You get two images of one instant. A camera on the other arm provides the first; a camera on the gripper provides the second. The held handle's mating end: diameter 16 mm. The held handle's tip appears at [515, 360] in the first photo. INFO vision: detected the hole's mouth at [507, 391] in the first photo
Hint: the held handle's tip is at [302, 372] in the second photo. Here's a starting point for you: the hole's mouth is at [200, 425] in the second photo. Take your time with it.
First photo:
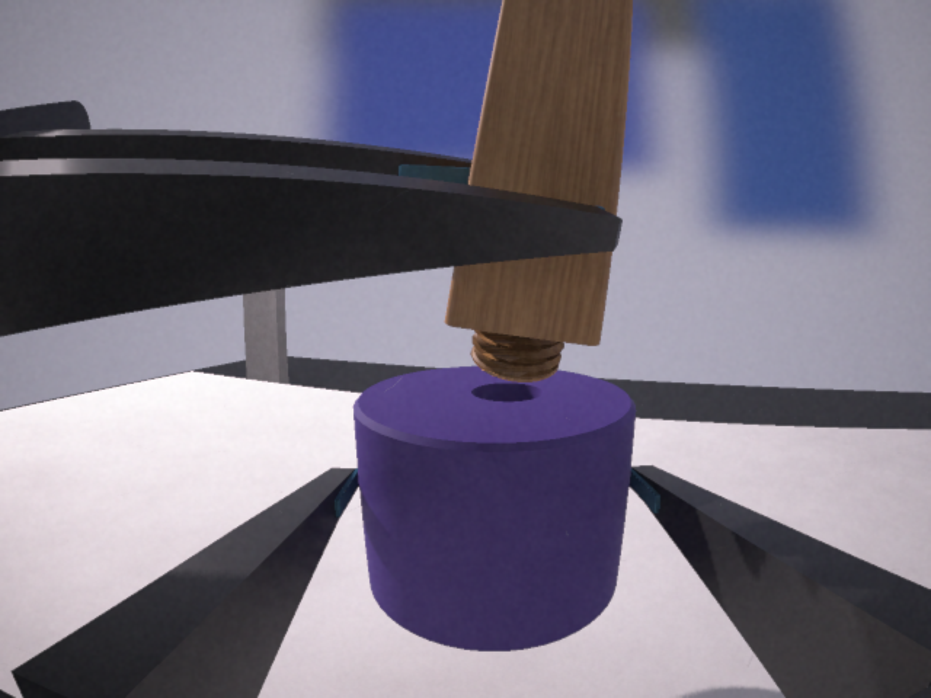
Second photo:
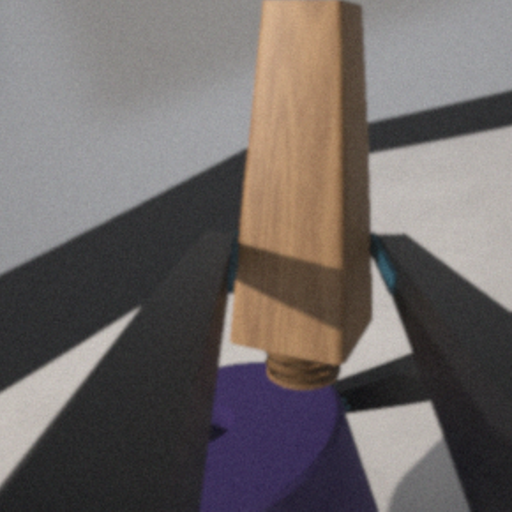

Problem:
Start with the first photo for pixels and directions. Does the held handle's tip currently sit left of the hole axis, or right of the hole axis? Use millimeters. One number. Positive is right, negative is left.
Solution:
1.5

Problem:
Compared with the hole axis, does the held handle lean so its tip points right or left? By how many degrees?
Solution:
Left, 7 degrees

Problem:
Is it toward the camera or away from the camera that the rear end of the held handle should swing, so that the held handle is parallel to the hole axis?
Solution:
Away

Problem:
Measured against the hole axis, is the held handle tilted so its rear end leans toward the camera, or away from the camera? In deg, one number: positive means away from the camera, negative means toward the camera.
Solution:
-16

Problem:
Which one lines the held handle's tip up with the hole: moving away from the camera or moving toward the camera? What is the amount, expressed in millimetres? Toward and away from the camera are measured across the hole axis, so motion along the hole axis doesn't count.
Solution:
Away, 30.3 mm

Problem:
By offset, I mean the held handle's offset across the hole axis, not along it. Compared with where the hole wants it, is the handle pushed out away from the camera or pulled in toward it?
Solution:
Pulled in
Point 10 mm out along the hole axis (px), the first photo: [507, 350]
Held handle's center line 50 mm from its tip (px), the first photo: [558, 61]
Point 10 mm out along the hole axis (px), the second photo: [186, 392]
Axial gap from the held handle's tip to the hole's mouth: 13.9 mm
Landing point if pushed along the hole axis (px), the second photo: [320, 422]
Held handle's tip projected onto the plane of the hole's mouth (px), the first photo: [513, 435]
